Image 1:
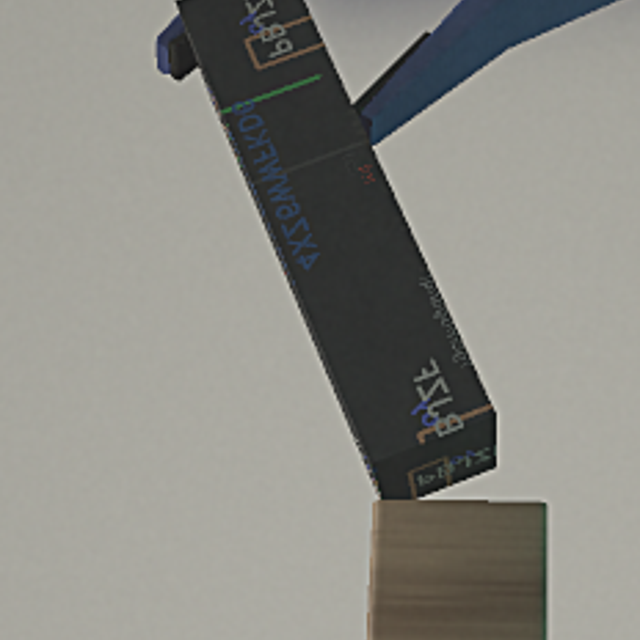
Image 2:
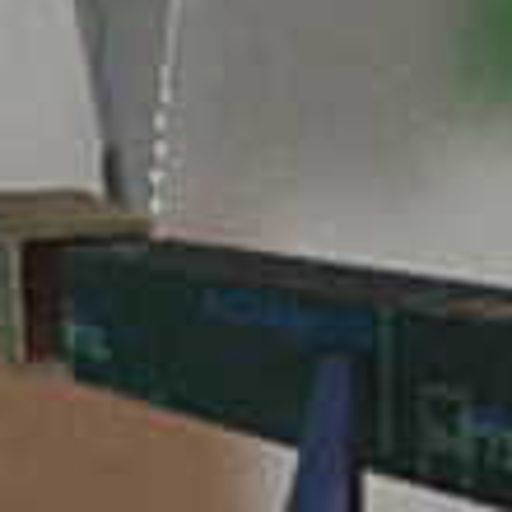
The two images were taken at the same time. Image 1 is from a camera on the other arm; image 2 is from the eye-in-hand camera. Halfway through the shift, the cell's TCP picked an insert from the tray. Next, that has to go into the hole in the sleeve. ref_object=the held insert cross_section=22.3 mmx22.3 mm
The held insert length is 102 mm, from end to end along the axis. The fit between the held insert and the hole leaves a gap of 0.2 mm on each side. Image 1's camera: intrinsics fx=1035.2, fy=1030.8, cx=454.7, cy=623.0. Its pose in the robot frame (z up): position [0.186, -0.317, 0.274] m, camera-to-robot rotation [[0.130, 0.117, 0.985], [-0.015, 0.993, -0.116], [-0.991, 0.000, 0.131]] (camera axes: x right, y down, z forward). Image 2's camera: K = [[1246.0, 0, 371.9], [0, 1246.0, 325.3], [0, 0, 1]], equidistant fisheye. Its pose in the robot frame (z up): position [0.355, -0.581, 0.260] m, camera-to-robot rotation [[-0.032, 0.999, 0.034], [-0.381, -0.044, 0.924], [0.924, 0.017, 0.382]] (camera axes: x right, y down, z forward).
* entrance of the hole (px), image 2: [81, 297]
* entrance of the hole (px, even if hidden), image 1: [462, 529]
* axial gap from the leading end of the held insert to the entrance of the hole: 11.8 mm

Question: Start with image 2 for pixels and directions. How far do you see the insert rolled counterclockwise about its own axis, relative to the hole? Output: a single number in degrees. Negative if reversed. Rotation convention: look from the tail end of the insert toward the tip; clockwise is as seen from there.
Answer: 0.0
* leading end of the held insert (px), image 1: [437, 465]
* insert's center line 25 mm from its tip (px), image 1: [385, 348]
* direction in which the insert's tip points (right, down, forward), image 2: [-0.72, -0.14, 0.68]
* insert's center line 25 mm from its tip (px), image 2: [206, 326]

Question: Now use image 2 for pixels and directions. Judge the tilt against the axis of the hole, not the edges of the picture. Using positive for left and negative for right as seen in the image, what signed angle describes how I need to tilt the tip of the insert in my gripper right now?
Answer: -23.8°

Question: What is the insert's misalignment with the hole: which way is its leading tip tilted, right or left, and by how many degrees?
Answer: Left, 23.8 degrees
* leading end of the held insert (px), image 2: [117, 306]
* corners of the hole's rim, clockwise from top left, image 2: [17, 239], [139, 232], [143, 353], [23, 362]
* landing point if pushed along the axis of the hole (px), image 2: [105, 296]
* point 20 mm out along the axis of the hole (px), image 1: [465, 423]
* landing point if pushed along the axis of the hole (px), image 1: [435, 529]

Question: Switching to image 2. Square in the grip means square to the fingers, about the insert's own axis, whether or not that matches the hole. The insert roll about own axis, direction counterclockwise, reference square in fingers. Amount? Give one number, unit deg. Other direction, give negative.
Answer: -0.2

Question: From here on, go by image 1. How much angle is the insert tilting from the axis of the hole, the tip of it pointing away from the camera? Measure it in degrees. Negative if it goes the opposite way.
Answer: -1.5

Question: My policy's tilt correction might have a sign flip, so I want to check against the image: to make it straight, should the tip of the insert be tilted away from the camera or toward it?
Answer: The tip should be tilted away from the camera.

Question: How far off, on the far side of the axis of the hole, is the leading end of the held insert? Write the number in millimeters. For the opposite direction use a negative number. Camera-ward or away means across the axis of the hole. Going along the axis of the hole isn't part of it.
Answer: 0.3
